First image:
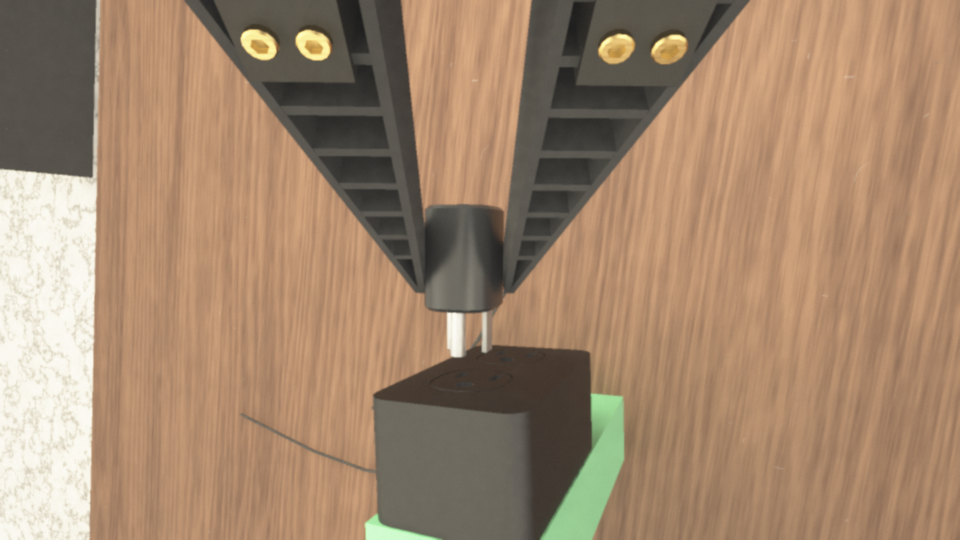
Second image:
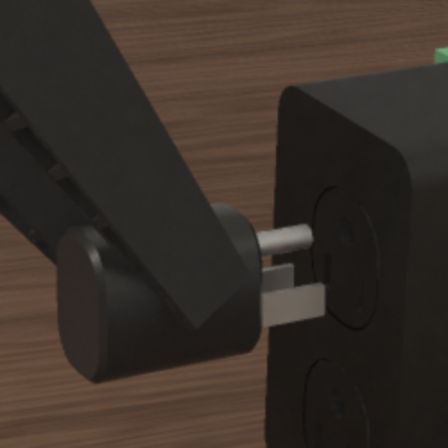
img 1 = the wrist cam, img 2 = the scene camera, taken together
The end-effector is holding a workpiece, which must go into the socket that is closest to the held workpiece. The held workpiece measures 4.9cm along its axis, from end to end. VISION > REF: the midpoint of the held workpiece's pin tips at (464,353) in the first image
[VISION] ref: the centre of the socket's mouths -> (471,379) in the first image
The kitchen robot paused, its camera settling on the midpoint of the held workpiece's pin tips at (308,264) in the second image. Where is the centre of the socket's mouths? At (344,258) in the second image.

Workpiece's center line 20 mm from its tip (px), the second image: (217,281)
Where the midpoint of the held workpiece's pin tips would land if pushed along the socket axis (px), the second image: (349,256)
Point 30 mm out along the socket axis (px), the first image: (469,291)
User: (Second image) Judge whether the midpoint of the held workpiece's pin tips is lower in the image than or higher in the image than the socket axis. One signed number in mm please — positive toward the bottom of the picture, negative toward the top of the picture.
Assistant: 0
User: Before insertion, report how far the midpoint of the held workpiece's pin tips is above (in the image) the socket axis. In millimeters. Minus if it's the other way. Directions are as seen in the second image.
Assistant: 0
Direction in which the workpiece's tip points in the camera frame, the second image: [0.85, -0.10, 0.51]
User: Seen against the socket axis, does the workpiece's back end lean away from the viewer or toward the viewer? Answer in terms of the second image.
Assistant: Away
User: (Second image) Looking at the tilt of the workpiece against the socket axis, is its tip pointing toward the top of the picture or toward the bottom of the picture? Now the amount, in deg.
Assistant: 1 degree down
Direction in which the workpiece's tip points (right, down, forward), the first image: [-0.01, 1.00, 0.07]
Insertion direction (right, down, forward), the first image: [0.03, 1.00, 0.05]
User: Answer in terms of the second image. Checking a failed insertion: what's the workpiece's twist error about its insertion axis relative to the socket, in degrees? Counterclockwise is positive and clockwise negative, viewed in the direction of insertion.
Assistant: 5°
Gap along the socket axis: 9 mm
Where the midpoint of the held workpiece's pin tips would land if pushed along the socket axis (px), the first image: (465,380)
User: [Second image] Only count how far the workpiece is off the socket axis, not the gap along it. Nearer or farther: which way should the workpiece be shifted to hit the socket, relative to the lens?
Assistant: Farther
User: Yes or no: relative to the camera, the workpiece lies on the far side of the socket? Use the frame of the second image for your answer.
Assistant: No
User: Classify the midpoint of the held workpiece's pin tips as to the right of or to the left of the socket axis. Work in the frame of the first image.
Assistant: Left
